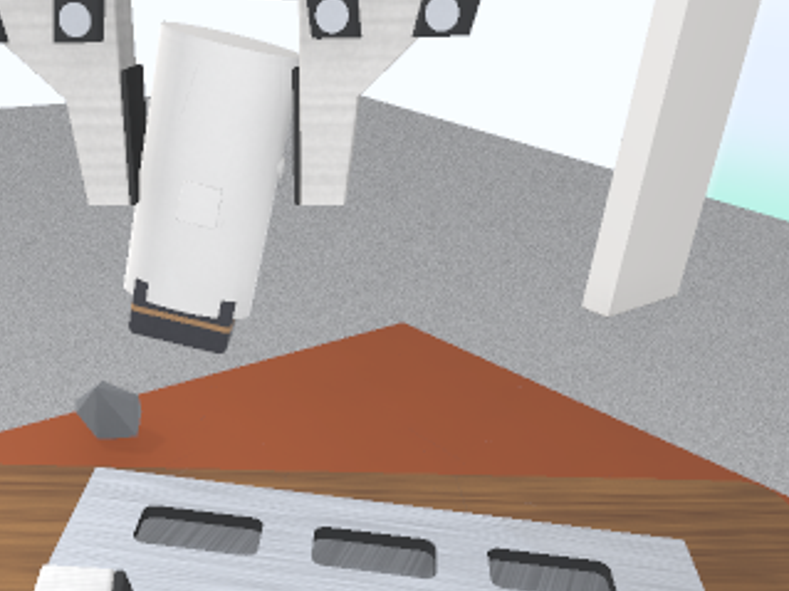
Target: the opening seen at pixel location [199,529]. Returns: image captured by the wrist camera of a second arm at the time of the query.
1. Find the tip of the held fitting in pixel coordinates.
(180, 334)

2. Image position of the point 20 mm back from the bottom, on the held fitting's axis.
(201, 218)

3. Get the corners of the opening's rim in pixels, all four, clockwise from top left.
(145, 503), (264, 518), (256, 557), (130, 541)

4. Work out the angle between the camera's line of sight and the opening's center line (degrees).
58

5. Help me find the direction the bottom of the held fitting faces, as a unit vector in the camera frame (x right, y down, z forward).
[-0.21, 0.83, 0.51]

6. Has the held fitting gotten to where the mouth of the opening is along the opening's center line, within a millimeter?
No

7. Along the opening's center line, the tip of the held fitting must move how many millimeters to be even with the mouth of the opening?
19 mm

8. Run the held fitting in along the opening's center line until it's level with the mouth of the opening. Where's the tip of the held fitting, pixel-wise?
(176, 434)

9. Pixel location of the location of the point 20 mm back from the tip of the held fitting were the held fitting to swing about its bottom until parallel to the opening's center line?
(186, 215)

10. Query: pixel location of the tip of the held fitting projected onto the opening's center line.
(206, 419)

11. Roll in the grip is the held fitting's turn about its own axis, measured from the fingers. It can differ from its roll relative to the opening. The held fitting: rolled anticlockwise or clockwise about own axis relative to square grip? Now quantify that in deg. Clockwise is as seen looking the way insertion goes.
0°

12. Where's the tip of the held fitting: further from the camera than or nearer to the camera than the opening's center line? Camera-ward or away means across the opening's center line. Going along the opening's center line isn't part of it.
Further

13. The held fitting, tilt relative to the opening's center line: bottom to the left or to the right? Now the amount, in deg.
7° left

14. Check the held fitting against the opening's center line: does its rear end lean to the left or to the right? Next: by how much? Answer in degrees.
7° right

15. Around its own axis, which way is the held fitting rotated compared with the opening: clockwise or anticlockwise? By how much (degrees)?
1° clockwise

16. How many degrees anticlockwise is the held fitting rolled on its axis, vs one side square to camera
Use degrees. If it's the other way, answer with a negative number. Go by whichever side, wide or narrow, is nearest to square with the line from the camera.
-7
